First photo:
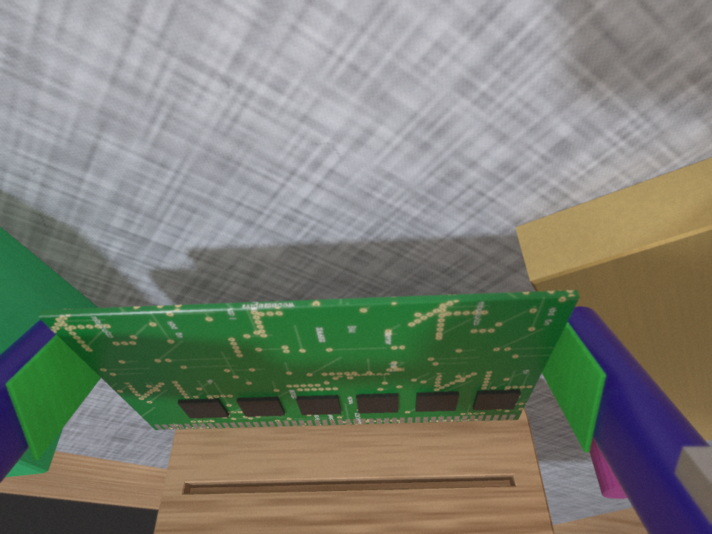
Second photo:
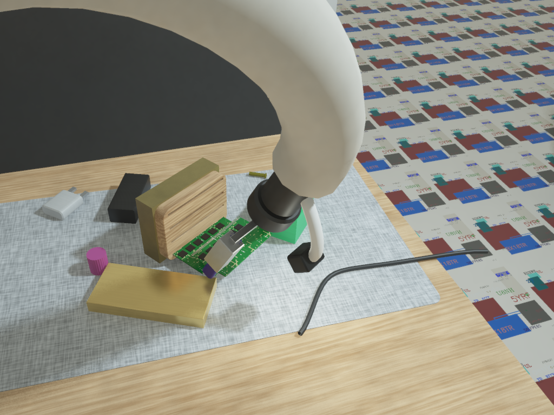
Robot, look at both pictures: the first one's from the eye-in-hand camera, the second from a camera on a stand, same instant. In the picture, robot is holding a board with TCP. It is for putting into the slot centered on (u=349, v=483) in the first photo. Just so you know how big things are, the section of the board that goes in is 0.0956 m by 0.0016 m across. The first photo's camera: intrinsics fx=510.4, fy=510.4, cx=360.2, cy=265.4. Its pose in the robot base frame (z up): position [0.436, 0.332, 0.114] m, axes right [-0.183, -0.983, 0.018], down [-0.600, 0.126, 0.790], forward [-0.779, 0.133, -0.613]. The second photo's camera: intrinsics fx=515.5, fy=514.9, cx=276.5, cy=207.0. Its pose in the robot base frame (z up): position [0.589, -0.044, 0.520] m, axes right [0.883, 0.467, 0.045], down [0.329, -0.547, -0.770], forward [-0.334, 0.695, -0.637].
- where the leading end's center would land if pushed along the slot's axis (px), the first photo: (339, 453)
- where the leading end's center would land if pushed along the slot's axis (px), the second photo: (200, 226)
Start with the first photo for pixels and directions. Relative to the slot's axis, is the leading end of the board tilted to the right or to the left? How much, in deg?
right, 2 deg
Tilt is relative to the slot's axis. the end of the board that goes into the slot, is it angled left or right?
right
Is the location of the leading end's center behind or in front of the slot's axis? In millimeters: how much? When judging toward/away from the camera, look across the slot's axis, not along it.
behind, 9 mm
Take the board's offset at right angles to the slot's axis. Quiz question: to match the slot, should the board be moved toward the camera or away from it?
Toward it
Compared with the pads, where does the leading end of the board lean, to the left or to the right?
right
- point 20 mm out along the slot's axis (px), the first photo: (346, 462)
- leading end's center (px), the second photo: (215, 235)
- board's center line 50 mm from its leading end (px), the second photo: (245, 252)
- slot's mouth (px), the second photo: (198, 222)
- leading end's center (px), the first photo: (334, 422)
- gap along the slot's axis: 26 mm
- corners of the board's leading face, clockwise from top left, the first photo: (165, 424), (507, 414), (508, 420), (164, 430)
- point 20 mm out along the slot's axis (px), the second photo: (210, 229)
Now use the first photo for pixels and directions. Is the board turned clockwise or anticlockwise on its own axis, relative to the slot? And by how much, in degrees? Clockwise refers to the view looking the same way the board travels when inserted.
clockwise, 1 deg
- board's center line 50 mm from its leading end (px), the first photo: (308, 323)
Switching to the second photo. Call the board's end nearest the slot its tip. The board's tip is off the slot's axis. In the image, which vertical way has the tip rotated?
Down
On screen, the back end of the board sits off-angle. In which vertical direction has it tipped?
Up
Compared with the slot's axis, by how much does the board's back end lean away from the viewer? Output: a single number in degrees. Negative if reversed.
1
